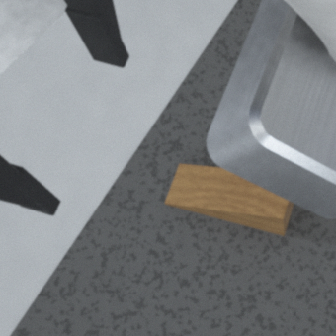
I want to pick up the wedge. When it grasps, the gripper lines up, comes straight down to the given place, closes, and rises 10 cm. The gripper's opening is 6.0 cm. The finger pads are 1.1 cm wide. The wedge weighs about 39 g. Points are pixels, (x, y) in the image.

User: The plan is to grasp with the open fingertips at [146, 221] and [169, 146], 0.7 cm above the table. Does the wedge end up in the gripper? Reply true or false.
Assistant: false
